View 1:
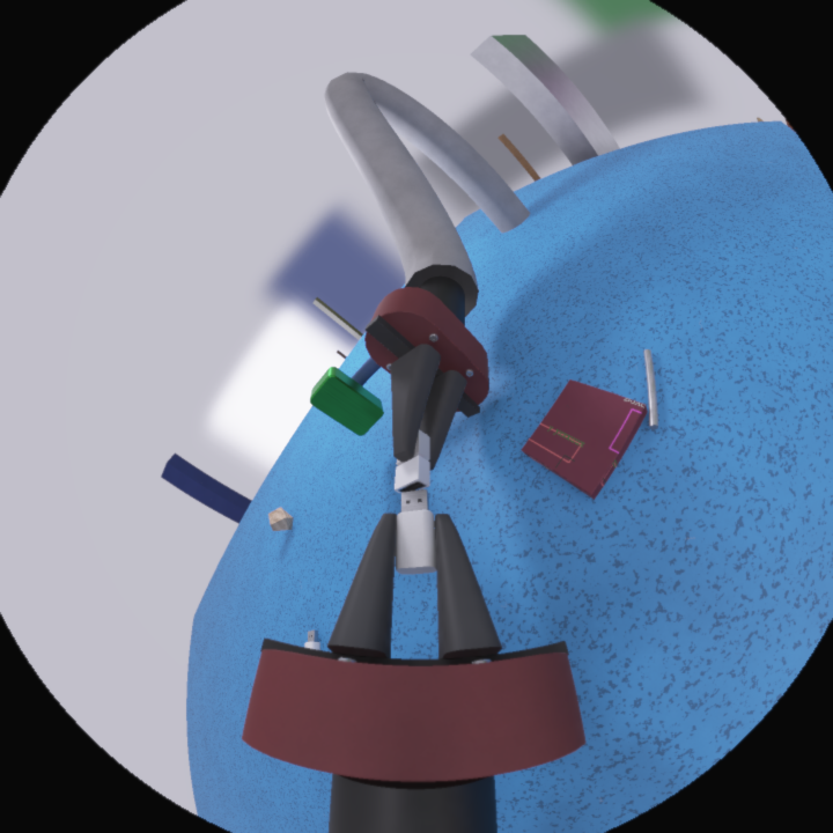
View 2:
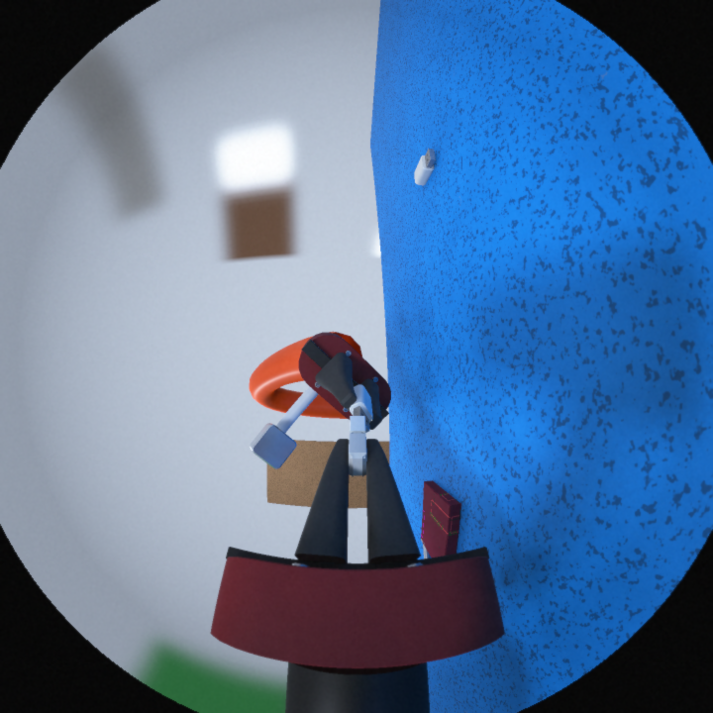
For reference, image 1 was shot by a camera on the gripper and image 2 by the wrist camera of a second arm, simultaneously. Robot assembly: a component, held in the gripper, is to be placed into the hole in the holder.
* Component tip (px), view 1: (415, 492)
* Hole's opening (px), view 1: (411, 488)
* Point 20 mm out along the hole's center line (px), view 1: (410, 527)
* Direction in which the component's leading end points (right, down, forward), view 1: [-0.02, -0.66, 0.75]
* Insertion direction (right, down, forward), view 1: [0.02, -0.69, 0.73]
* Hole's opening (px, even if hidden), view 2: (357, 427)
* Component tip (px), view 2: (361, 425)
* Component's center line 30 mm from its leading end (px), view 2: (361, 400)
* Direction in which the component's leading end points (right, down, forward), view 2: [0.00, 0.28, -0.96]
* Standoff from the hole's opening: 2 mm
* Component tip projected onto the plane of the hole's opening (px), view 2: (361, 427)
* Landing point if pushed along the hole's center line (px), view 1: (415, 489)

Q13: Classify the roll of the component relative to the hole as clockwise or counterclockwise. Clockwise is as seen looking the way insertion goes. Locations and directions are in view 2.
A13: Clockwise

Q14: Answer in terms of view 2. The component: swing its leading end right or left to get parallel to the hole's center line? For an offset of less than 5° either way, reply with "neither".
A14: neither

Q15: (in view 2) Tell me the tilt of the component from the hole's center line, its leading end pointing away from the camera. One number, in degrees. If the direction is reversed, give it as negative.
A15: -3

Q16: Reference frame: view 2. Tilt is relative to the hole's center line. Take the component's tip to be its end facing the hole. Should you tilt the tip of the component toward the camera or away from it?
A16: away

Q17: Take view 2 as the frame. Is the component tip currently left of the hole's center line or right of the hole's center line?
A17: Right

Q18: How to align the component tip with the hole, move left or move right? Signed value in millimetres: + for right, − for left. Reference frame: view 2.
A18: -2

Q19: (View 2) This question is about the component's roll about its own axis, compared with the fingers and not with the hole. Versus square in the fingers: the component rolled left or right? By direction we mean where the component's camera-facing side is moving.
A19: Right
